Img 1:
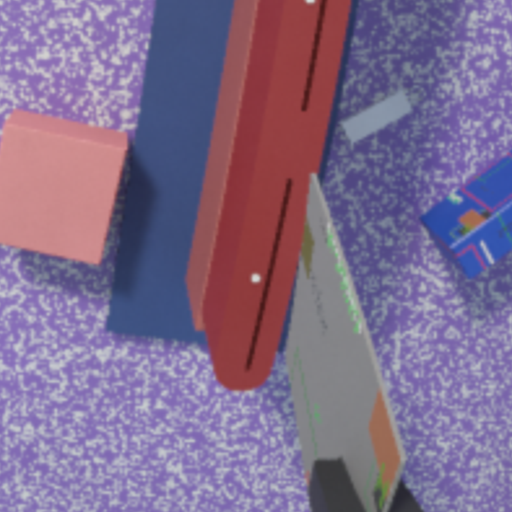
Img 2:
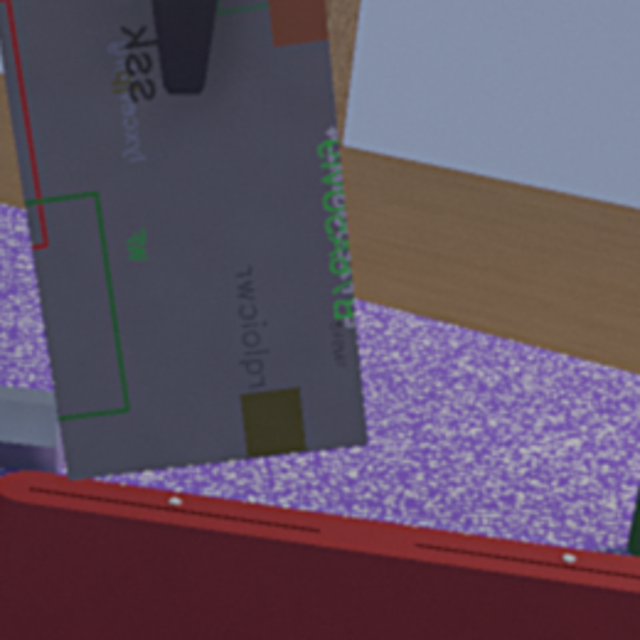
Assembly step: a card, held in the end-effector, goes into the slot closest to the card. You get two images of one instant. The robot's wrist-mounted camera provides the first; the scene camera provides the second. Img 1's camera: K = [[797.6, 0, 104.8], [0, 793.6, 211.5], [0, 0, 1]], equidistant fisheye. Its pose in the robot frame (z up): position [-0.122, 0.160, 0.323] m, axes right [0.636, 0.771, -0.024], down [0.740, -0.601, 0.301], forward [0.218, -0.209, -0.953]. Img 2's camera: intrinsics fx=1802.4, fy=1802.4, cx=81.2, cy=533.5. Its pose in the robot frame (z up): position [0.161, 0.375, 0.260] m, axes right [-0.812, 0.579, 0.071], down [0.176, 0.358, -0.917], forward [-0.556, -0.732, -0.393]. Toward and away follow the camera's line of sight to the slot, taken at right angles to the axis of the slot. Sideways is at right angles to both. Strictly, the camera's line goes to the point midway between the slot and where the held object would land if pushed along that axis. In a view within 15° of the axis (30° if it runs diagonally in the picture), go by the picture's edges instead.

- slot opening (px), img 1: [268, 279]
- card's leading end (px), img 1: [299, 271]
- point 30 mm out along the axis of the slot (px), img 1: [290, 330]
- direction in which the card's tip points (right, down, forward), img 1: [0.07, -0.50, 0.86]
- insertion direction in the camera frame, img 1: [0.02, -0.30, 0.95]
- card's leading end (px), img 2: [216, 463]
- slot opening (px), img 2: [172, 509]
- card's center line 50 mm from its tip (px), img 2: [181, 185]
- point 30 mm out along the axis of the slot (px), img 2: [187, 354]
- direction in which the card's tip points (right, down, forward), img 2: [0.15, 0.93, 0.34]
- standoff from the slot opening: 12 mm
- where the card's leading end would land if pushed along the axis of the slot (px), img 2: [210, 524]
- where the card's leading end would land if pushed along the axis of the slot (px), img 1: [290, 254]
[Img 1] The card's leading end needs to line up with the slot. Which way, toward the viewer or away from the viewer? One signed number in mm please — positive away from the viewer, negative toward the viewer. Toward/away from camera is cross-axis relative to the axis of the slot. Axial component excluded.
+4
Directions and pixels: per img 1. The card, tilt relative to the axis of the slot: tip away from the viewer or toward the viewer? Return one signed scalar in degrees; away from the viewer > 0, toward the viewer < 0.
-10
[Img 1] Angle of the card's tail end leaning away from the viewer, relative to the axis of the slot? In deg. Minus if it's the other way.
+10
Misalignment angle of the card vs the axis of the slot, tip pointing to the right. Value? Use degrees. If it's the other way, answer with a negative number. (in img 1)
+8
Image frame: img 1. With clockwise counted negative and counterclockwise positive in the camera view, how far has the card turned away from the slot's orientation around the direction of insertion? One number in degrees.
+8°
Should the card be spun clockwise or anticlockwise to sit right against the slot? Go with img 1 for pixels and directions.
clockwise
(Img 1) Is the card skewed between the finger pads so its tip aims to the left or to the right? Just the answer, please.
right
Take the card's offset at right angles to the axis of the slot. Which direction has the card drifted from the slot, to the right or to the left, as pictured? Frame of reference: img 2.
It has drifted to the right.
